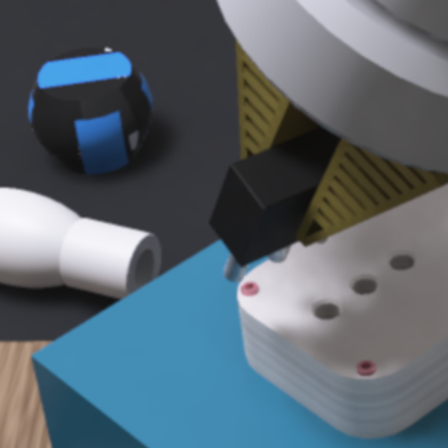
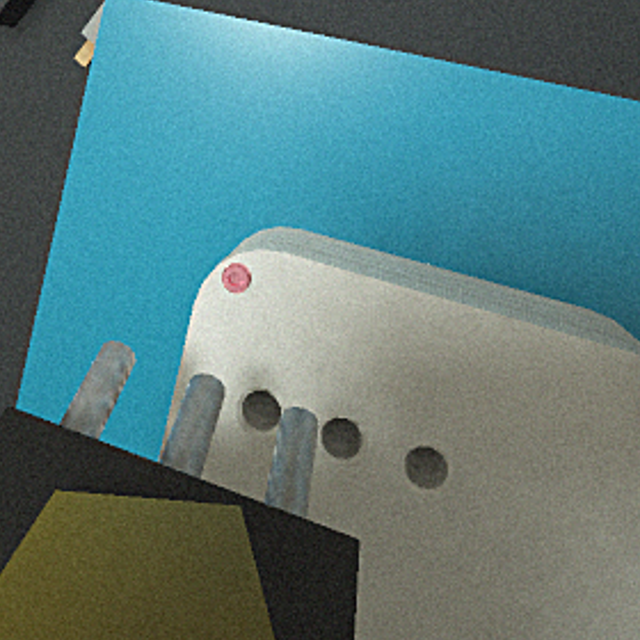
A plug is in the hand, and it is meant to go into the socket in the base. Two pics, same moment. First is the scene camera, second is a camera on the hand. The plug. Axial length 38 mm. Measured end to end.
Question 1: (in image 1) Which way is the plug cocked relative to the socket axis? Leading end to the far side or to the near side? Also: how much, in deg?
17° to the far side
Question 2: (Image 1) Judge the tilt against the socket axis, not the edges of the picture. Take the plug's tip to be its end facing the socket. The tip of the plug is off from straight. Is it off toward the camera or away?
away
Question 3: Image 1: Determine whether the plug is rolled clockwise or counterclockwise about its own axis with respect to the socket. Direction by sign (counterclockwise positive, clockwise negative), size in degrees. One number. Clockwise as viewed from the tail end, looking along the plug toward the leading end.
-5
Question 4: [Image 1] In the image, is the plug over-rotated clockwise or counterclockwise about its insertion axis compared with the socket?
clockwise
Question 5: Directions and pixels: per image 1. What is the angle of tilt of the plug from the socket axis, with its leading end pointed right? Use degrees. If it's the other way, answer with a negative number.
-18
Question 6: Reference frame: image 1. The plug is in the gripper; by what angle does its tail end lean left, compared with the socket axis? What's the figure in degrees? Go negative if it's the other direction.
-18
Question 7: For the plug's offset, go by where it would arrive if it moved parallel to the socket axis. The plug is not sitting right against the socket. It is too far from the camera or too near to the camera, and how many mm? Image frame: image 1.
Too near to the camera, by 4.2 mm.
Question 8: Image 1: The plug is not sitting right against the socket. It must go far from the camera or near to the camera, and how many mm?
Far from the camera, by 4.2 mm.
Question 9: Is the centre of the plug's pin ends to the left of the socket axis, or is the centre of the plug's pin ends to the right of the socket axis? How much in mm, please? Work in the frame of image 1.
19.6 mm left
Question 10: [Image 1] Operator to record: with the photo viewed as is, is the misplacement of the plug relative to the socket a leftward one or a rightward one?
Leftward
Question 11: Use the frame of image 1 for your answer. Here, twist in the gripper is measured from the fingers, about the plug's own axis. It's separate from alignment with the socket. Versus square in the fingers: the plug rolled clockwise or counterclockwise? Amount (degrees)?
7° clockwise
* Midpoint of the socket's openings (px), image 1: (364, 284)
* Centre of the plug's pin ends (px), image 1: (276, 254)
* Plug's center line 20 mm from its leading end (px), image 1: (297, 204)
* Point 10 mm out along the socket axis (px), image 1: (361, 251)
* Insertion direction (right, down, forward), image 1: [0.06, 0.79, 0.61]
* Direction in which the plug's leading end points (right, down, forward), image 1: [-0.27, 0.58, 0.77]
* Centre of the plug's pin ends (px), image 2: (207, 387)
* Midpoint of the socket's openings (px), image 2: (341, 440)
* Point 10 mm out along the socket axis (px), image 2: (336, 481)
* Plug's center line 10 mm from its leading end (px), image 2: (183, 459)
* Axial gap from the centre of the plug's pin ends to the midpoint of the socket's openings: 15.3 mm
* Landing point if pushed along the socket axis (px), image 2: (234, 343)
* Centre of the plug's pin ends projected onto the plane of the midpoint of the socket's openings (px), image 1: (282, 305)
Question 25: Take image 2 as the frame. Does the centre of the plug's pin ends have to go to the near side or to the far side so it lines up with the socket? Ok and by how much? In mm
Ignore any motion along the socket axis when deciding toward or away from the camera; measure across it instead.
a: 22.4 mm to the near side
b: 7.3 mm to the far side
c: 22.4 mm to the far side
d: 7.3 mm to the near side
b
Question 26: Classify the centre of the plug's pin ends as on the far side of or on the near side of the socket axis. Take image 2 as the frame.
Near side
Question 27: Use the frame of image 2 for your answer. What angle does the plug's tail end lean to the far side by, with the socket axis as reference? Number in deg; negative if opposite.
24
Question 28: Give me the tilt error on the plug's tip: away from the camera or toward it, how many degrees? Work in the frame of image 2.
Toward the camera, 24°
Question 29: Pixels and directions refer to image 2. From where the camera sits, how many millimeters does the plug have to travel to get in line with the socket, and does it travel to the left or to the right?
18.7 mm, to the right
